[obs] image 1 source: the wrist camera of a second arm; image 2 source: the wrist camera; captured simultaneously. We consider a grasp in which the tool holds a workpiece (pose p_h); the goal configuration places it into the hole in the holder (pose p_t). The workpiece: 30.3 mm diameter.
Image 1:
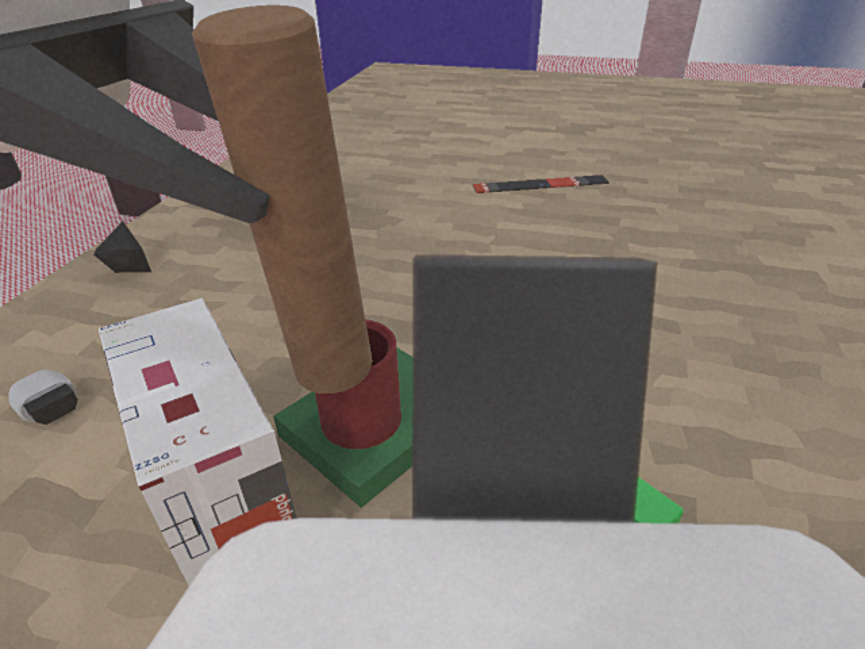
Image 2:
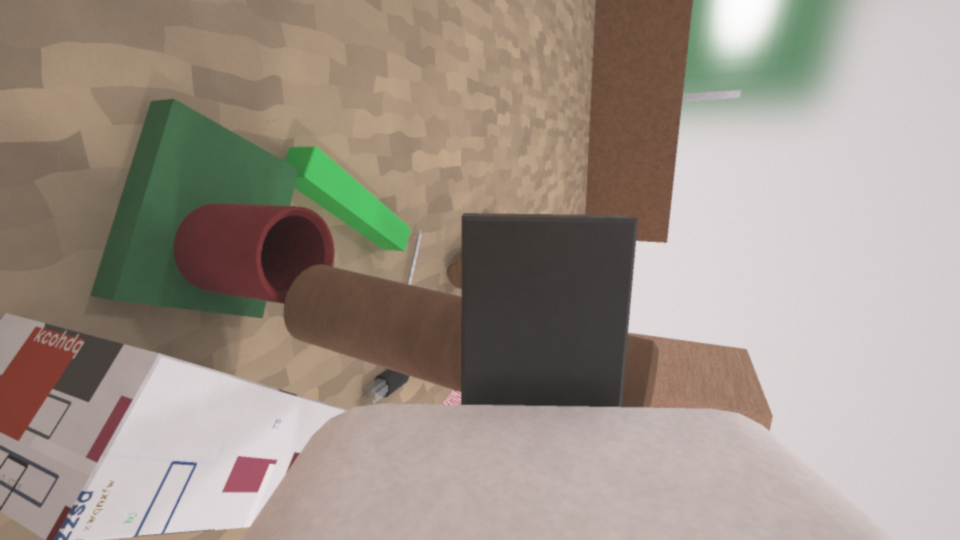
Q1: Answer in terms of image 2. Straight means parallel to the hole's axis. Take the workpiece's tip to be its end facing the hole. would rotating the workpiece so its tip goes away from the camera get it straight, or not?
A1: yes
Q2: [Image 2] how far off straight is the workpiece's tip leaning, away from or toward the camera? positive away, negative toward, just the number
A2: -2°
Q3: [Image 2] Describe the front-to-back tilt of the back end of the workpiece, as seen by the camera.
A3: Leaning away from the camera
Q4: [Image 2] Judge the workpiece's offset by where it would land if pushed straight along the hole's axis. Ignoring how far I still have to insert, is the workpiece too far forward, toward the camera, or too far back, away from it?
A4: It's too far back.
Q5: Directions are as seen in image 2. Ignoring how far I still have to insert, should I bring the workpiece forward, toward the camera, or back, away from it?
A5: I should bring it forward.
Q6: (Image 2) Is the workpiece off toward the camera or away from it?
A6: away
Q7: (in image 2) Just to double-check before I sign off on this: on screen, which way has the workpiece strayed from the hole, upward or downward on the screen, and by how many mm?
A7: Downward, 17 mm
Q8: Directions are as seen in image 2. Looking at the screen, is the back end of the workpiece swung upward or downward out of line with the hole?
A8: downward
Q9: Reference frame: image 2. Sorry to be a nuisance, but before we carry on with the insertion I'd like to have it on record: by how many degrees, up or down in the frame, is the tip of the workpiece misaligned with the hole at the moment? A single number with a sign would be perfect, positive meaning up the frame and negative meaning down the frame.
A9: +5°
